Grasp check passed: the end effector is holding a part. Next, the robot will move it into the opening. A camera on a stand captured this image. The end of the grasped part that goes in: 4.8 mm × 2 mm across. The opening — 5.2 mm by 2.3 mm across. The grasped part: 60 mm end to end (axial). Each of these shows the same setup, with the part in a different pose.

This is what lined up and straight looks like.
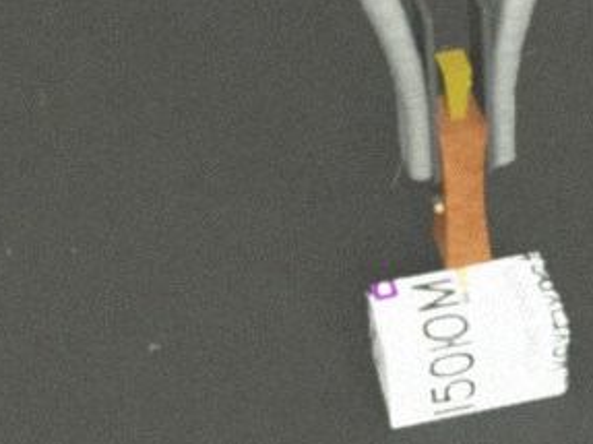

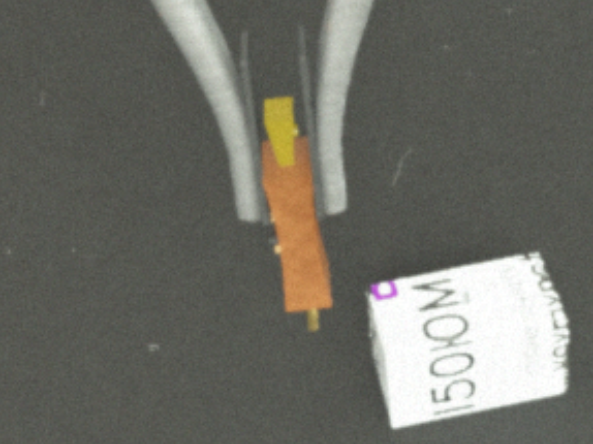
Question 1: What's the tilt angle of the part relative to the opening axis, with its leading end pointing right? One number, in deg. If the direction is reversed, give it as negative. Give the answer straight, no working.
1
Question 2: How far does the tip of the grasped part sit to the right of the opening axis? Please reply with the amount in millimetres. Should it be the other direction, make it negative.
-33.0
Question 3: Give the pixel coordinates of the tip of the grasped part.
(313, 322)
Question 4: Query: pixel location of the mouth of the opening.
(464, 296)
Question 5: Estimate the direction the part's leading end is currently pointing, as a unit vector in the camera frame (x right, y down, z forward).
[0.11, 0.82, 0.56]

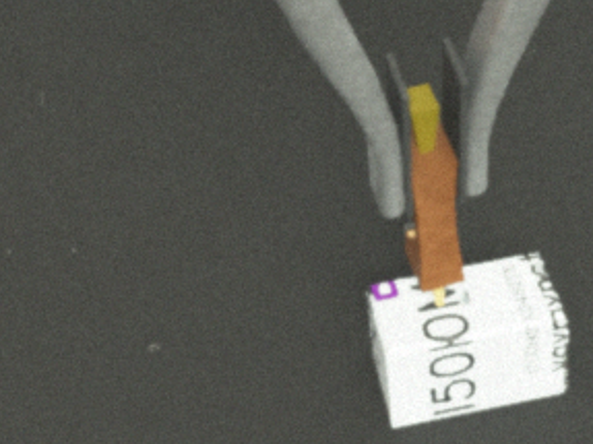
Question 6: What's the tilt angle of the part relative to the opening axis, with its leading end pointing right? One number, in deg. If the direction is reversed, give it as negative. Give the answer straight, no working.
1
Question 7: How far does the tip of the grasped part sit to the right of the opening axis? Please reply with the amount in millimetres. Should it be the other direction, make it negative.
-5.7
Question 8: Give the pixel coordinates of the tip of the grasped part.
(438, 297)
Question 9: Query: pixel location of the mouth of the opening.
(464, 296)
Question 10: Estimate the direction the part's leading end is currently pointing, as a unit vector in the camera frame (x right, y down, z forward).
[0.12, 0.77, 0.63]

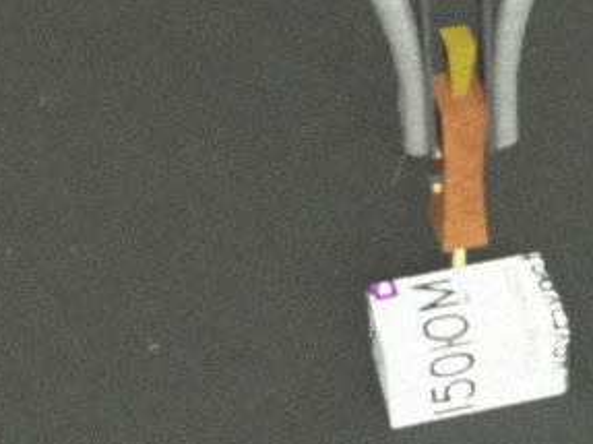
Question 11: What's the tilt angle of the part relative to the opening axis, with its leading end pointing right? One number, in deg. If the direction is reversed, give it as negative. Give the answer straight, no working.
-2
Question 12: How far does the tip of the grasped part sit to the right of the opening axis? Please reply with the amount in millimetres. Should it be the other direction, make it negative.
-1.1
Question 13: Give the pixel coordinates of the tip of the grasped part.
(457, 266)
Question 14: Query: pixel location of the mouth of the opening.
(464, 296)
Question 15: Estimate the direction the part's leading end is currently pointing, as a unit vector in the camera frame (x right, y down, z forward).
[0.06, 0.84, 0.54]

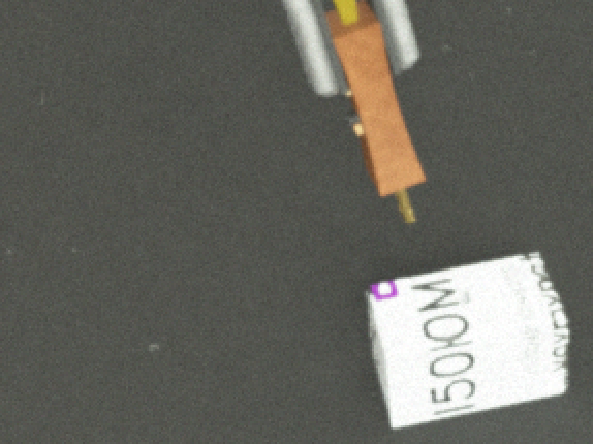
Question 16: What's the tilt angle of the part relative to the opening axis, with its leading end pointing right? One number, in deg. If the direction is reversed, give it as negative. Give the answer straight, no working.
10
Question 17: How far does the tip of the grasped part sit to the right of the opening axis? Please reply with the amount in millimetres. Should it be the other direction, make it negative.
-10.8
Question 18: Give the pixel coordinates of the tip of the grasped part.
(408, 216)
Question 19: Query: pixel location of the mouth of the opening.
(464, 296)
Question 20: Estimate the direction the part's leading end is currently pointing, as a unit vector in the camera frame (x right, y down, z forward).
[0.27, 0.88, 0.40]

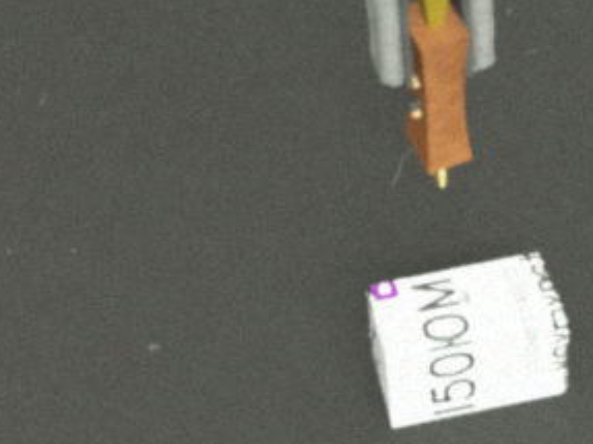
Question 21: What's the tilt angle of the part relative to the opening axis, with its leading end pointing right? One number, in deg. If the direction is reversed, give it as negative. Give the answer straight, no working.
-1
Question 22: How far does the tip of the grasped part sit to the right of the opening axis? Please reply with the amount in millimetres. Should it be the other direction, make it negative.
-3.9
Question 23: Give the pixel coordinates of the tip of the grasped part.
(439, 178)
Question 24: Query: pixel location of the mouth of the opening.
(464, 296)
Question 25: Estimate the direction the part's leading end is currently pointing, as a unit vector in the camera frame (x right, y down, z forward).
[0.10, 0.72, 0.69]

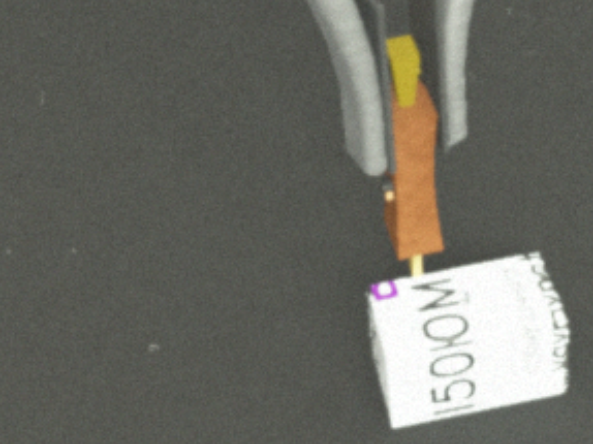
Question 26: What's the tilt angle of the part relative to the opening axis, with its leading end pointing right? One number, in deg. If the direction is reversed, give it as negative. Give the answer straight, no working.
0
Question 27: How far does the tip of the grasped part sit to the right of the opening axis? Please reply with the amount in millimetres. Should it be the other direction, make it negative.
-10.0
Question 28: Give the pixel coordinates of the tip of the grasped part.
(415, 270)
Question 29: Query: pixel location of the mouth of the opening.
(464, 296)
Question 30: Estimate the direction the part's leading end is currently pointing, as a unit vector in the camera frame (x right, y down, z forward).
[0.09, 0.82, 0.57]

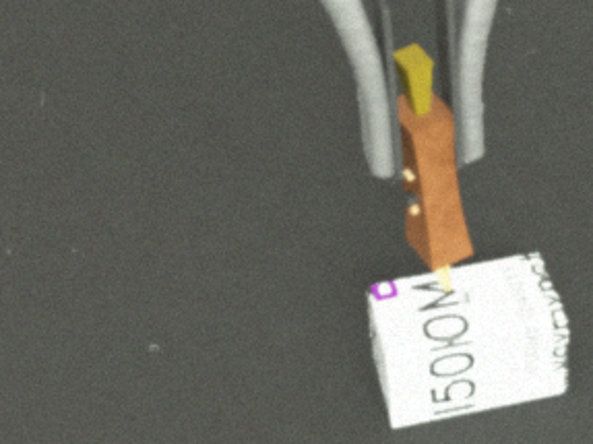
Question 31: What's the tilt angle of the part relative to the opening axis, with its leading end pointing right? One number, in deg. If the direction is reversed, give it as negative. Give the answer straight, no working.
4
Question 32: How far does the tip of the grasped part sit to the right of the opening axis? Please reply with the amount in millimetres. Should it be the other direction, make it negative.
-4.1
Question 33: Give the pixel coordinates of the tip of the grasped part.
(444, 283)
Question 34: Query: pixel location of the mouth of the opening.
(464, 296)
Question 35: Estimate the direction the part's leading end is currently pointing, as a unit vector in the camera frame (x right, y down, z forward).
[0.16, 0.84, 0.52]
